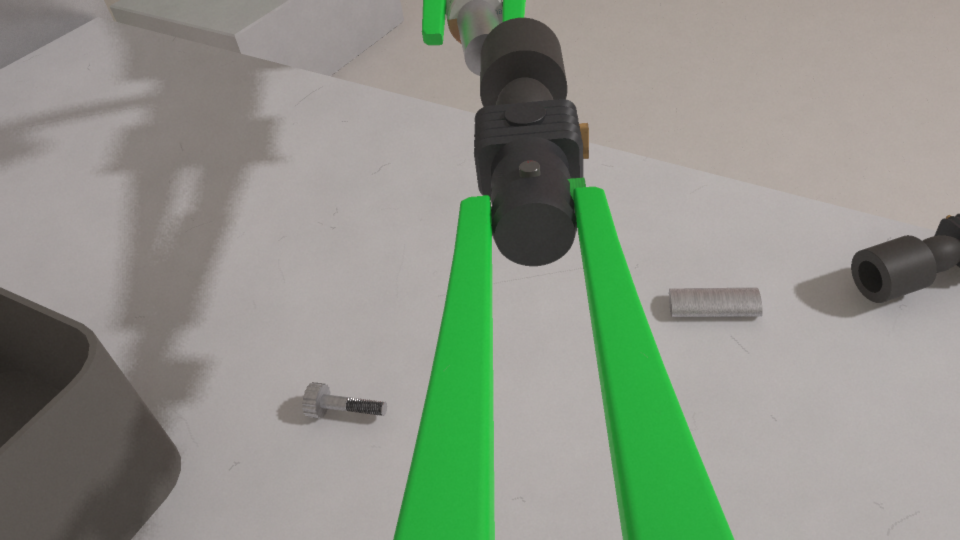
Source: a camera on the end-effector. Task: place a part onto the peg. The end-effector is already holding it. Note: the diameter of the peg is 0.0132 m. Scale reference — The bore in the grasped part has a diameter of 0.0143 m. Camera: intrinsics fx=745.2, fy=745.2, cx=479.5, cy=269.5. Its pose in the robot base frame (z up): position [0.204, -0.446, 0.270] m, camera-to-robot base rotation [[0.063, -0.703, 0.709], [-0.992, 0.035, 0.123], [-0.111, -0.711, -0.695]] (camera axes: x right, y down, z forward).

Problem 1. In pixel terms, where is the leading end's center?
(520, 56)
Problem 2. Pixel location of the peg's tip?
(486, 55)
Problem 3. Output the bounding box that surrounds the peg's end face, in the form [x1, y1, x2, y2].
[464, 33, 508, 76]
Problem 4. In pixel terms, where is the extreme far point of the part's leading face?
(531, 91)
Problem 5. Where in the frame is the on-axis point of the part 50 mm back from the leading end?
(527, 146)
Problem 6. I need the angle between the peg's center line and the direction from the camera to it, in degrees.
23°
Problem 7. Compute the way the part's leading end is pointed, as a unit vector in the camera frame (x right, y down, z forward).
[0.01, -0.65, 0.76]
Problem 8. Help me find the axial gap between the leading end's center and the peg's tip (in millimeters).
2.9 mm
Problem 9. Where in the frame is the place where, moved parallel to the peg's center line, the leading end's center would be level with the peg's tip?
(519, 52)
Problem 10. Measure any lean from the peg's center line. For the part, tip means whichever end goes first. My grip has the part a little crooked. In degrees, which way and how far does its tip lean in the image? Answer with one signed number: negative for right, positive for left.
-6°
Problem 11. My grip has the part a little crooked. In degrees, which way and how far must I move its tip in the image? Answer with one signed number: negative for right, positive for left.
6°
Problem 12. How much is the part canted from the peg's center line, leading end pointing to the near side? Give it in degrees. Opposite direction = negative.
0
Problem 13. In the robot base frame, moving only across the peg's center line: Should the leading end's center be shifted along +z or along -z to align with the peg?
+z
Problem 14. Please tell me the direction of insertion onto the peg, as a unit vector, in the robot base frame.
[0.98, 0.17, -0.09]
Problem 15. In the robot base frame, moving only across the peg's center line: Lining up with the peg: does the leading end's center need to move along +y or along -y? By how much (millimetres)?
+y, 9.6 mm
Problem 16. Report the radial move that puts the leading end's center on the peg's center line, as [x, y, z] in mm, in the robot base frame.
[-1.6, 9.6, 0.7]
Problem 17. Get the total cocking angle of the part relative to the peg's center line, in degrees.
6°
